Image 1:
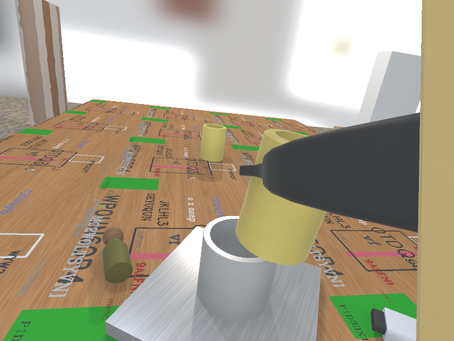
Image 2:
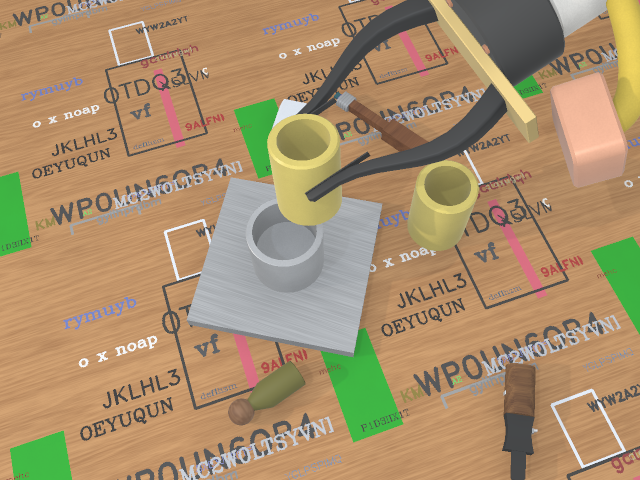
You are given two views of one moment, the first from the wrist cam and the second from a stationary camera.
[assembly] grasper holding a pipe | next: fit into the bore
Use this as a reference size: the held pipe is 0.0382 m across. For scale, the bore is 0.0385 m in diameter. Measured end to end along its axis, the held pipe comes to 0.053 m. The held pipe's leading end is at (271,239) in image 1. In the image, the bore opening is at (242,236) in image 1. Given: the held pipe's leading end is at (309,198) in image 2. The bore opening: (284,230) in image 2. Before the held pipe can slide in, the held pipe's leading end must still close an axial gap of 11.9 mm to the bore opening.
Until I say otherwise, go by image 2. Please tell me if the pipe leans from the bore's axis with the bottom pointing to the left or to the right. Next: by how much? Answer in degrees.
right, 1 degree
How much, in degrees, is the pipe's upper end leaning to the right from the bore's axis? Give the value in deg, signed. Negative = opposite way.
-1
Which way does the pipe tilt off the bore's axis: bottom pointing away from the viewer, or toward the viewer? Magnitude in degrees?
toward, 6 degrees
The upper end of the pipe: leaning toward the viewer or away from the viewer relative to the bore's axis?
away
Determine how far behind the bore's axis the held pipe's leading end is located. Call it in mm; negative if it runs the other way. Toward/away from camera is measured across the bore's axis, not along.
13
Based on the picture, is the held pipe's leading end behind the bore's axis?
yes
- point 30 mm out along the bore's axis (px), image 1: (250,190)
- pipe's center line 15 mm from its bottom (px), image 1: (280,214)
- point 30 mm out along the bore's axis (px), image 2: (281,206)
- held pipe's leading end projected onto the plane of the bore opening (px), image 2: (310,208)
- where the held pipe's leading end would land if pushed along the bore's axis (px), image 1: (267,258)
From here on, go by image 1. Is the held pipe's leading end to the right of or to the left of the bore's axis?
right
